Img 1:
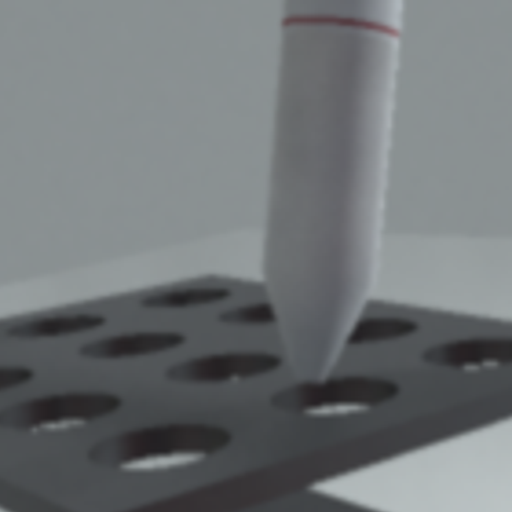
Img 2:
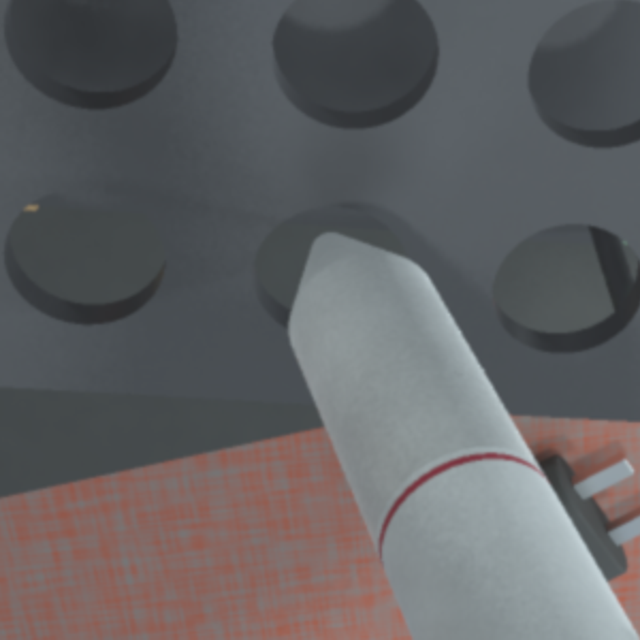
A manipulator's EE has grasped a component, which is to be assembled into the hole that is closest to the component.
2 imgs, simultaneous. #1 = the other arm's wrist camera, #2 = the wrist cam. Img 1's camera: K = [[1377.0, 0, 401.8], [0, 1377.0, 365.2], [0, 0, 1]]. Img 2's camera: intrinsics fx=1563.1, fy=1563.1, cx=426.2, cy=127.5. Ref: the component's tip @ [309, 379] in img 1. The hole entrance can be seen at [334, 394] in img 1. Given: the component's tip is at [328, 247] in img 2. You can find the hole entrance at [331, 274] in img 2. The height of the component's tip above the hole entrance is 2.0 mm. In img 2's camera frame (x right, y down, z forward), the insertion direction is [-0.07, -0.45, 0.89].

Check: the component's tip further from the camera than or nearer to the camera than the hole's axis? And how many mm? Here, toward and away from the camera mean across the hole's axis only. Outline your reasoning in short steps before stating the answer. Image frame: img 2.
Img 2: leading end at [328, 247], hole at [331, 274]
Img 1: leading end at [309, 379], hole at [334, 394]
Let g be the gap along the axis, d the offset away from img 2's camera, and s the offset to the right in img 2
s ≈ -0.2 mm
In img 2 it looks -3.9 mm out along the axis: 0.54 g + 0.84 d = -3.9
In img 1 it looks 3.0 mm out along the axis: 0.97 g - 0.19 d + 0.18 s = 3.0
Solving: g = 2.0 mm, d = -5.9 mm
Answer: Nearer, 5.9 mm
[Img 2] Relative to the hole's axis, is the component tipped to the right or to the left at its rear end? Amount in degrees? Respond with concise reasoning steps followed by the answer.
Leading end at [328, 247]
50 mm back along its center line: [434, 461]
If it were straight, that would be at [334, 469]
The difference has a component of 100.6 px to the right
At about 8.43 px/mm, that's 100.6 / 8.43 = 11.9 mm
Its rear end leans asin(11.9 / 50) = 14° that way, so its leading end points to the left
Answer: Right, 14°
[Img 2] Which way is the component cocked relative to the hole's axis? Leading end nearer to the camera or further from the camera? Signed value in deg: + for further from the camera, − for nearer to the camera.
-1
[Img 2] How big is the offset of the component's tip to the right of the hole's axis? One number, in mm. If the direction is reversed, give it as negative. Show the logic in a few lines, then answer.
Leading end at [328, 247], hole at [331, 274]
Gap along the axis ≈ 2.0 mm
Pushed straight in, it lands at [328, 240]
Its miss has a component of 1.7 px to the left
Scale that way ≈ 6.75 px/mm
Offset = 1.7 / 6.75 = 0.3 mm
Answer: -0.3
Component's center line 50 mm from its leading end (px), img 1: [334, 102]
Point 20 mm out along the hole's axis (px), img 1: [324, 284]
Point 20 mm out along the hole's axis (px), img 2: [333, 352]
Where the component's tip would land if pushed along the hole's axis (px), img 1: [310, 390]
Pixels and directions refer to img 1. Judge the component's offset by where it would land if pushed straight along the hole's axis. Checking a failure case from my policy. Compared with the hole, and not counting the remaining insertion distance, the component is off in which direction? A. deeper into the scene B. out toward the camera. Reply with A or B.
A
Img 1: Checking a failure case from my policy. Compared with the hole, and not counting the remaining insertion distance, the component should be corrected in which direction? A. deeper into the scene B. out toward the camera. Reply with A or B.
B
